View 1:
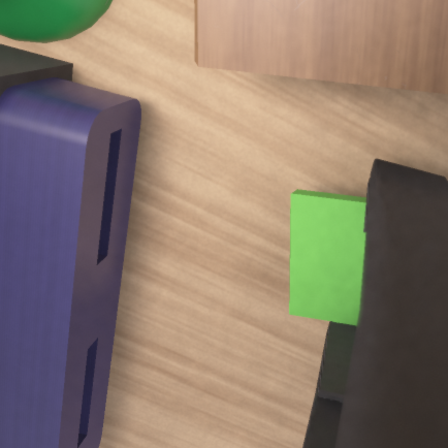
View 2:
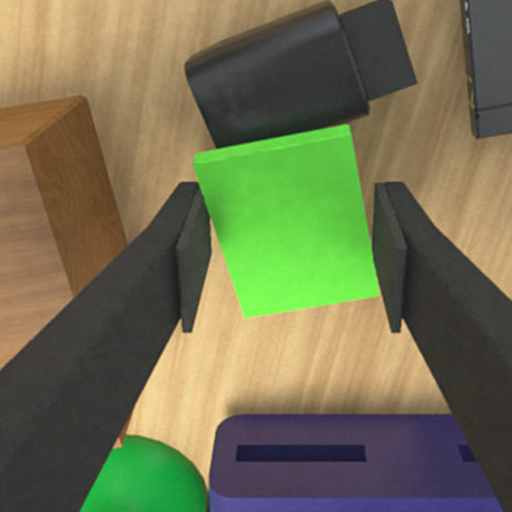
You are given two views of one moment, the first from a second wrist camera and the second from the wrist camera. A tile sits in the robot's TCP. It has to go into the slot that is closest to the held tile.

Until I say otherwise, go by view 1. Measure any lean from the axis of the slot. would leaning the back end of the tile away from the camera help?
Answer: yes
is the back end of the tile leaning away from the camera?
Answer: no
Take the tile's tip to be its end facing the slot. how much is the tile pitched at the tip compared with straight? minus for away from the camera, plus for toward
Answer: -16.1°
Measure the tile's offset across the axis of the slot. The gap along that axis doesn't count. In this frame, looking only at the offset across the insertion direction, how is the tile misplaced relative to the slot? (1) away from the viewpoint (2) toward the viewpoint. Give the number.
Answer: 1
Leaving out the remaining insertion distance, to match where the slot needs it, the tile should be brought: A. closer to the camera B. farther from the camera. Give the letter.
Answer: A
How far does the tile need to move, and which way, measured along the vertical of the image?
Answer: 1.8 mm toward the top
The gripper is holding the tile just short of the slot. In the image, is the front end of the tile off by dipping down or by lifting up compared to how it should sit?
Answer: down
